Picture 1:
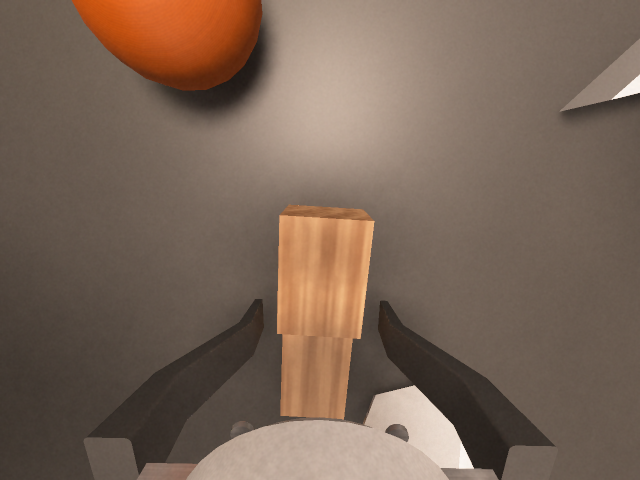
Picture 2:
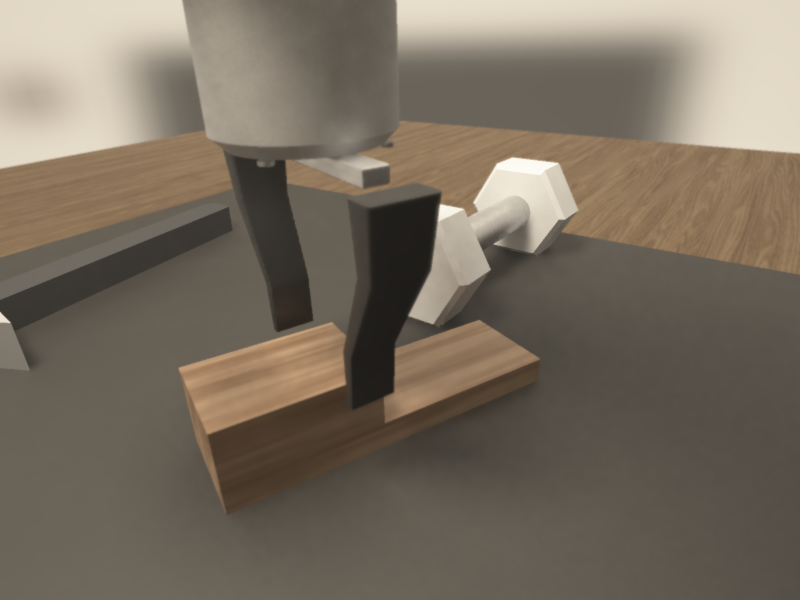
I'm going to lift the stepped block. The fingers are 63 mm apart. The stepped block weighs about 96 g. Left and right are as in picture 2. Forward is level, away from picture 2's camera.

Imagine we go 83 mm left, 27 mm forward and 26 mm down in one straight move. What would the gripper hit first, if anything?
The stepped block
